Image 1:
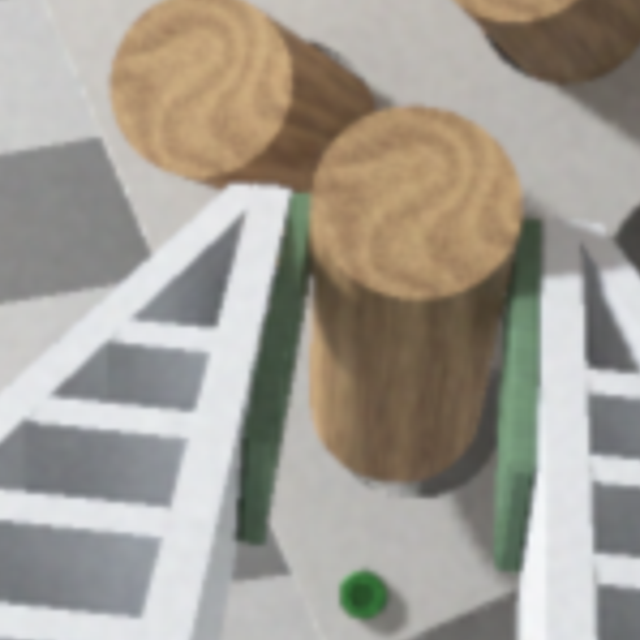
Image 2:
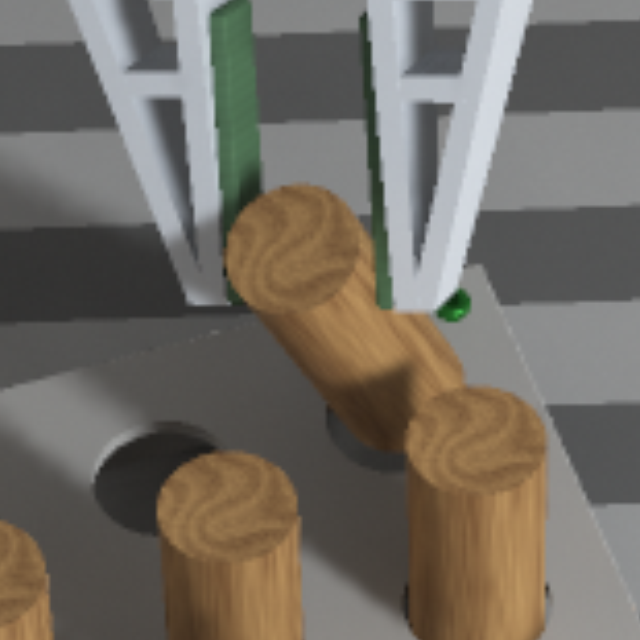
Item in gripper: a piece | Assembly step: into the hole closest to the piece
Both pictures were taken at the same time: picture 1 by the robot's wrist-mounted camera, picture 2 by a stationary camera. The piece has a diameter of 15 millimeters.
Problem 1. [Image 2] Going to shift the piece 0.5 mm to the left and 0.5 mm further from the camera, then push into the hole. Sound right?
No. Swing the piece's back end 15° to the right and 17° further from the camera, pivoting on its tip. Then make that move, and slide it straight in.
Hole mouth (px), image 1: (414, 407)
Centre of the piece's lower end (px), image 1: (395, 401)
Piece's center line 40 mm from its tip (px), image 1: (415, 221)
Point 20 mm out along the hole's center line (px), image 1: (367, 405)
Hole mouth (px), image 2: (397, 416)
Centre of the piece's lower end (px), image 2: (401, 390)
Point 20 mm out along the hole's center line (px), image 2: (395, 306)
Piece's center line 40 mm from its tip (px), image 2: (302, 261)
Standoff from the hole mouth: 5.5 mm
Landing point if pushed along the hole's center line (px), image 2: (402, 419)
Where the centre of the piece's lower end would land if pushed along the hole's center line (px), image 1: (407, 402)

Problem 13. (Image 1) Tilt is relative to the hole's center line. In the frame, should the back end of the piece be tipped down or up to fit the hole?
down

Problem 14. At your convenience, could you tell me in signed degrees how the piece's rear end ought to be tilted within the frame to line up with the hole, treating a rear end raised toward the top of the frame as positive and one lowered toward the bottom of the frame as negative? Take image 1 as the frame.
-18°
